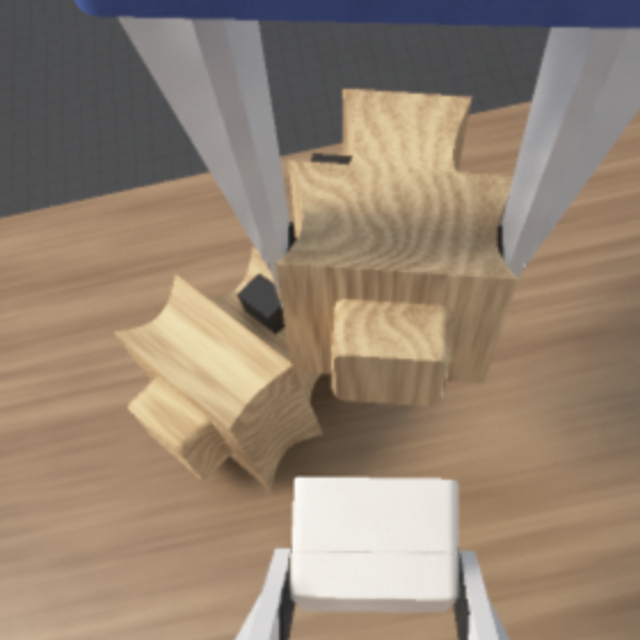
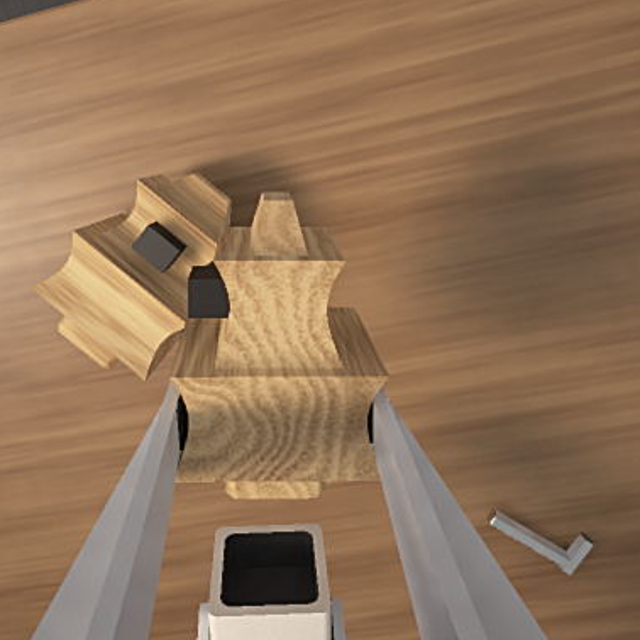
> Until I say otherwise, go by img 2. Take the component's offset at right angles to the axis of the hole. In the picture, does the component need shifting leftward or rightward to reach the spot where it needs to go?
It needs shifting leftward.

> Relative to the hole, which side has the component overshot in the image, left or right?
Right

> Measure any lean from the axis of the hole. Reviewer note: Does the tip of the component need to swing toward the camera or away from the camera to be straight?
The tip needs to swing 5° away from the camera.

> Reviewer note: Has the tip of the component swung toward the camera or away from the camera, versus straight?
The tip has swung 5° toward the camera.

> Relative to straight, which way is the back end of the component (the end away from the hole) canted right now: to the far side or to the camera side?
Far side

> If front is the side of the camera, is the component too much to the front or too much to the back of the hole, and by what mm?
Too much to the back, 5 mm.

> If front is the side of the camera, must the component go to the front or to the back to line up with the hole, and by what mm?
To the front, 5 mm.

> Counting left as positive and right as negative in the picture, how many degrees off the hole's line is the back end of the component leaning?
-3°

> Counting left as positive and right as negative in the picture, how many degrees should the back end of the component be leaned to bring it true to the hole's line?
3°
